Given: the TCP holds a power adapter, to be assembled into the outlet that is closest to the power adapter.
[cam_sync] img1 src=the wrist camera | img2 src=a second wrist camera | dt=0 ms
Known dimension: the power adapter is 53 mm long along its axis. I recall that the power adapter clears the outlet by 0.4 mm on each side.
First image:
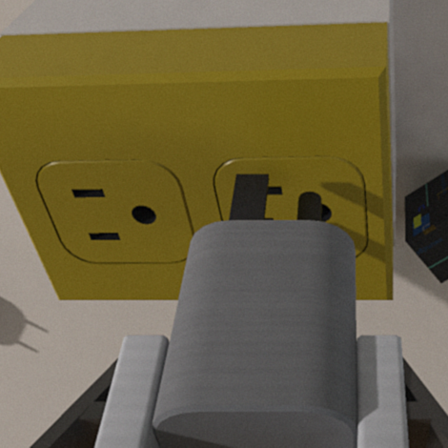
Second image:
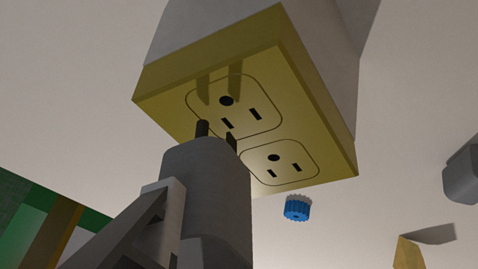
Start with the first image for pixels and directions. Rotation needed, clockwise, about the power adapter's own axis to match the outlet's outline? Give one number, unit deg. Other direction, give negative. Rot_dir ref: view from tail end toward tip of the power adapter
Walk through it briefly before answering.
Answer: Across its tip, its midline runs from (240, 197) to (321, 197)
Matched to the outlet, that would run from (241, 199) to (321, 196)
So it's rolled about 4° clockwise
Final answer: -4
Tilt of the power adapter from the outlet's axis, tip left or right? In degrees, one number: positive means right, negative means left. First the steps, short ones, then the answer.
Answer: Tip at (281, 197)
50 mm back along its center line: (259, 433)
If it were straight, that would be at (235, 411)
The difference has a component of 28.2 px right
At about 6.76 px/mm, that's 28.2 / 6.76 = 4.2 mm
Its tail end leans asin(4.2 / 50) = 5° that way, so its tip points left
Final answer: -5
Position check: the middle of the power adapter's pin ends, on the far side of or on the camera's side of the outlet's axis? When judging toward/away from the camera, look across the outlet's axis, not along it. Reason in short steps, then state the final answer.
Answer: The first image: tip at (281, 197), outlet at (292, 213)
The second image: tip at (210, 133), outlet at (234, 110)
Let g be the gap along the axis, d the offset away from the first image's camera, and s the offset to the right in the first image
s ≈ -3.0 mm
In the first image it looks -2.7 mm out along the axis: 0.65 g + 0.76 d + 0.01 s = -2.7
In the second image it looks 9.6 mm out along the axis: 0.74 g - 0.24 d - 0.63 s = 9.6
Solving: g = 7.3 mm, d = -9.7 mm
Final answer: Camera's side
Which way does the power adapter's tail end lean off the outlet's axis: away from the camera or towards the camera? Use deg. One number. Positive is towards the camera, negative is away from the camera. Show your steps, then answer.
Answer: If it were straight, the power adapter would be seen about 39° from end-on
It's seen about 46° from end-on
Its tail end leans 46 - 39 = 7° away from the camera, so its tip points towards the camera
Final answer: -7
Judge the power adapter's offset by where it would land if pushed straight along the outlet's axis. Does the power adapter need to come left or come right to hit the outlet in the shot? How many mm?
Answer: Right, 3.0 mm
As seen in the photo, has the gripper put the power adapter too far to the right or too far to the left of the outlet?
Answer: It has put it too far to the left.
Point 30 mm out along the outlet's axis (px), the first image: (273, 316)
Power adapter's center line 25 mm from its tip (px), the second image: (206, 185)
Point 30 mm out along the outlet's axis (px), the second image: (226, 177)
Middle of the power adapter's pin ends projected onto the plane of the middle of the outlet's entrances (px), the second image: (213, 118)
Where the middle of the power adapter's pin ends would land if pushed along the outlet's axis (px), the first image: (285, 176)
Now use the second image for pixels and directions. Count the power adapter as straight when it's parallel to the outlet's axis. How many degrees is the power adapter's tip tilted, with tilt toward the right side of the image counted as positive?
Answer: -4°
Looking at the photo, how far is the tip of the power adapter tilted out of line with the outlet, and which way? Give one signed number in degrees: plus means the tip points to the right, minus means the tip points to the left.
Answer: -4°
